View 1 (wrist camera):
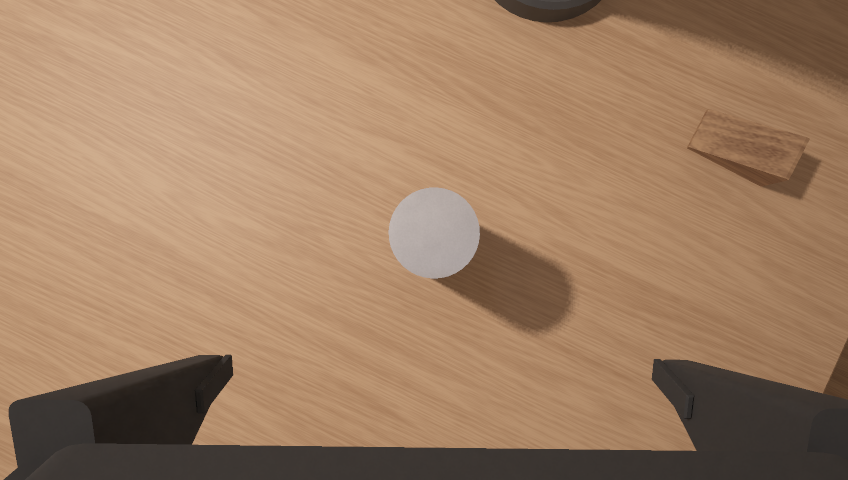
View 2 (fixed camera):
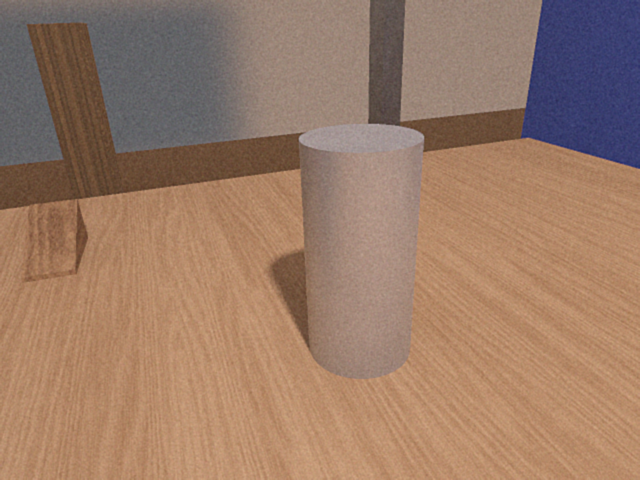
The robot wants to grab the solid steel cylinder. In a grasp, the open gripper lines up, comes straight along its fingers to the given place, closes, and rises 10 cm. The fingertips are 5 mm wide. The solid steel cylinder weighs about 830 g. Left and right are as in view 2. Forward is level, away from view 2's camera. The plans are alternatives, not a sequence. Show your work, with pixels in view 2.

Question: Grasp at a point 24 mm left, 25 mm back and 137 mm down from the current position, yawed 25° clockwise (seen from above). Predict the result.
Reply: Open fingertips: [314, 163] and [445, 258]
Their height above the table: 61 mm
Way in: clear.
The fingers overlap it by 24 mm from their tips.
Width at the pads: 40 mm
Once gripped, the pads press on it head-on.
Weight: about 830 g
Center of mass: [360, 251]
The pads can hold that.
Answer: It's held firmly, and lifts cleanly.

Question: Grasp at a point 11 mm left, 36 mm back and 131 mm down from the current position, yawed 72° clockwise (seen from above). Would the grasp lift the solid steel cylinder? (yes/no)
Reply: Open fingertips: [345, 257] and [442, 154]
Their height above the table: 67 mm
Way in: clear.
The fingers overlap it by 17 mm from their tips.
They meet a corner or a slope.
That's too steep for friction to hold.
Answer: no

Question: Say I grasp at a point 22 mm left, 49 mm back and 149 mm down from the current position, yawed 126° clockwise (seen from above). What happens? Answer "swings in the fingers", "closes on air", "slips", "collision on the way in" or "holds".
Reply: Open fingertips: [219, 279] and [520, 245]
Their height above the table: 49 mm
Way in: clear.
The fingers overlap it by 7 mm from their tips.
They meet a corner or a slope.
That's too steep for friction to hold.
Answer: slips

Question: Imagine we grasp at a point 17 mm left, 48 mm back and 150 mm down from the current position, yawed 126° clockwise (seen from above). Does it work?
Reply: Open fingertips: [236, 278] and [534, 245]
Their height above the table: 48 mm
Way in: clear.
The fingers overlap it by 5 mm from their tips.
They only catch its edge, so the first finger pushes it aside.
Answer: No
